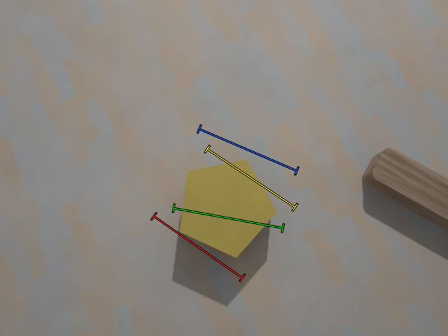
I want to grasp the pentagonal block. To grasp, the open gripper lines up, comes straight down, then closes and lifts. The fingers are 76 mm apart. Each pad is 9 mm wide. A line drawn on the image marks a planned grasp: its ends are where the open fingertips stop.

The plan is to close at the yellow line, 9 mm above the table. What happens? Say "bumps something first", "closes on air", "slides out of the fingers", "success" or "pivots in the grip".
slides out of the fingers
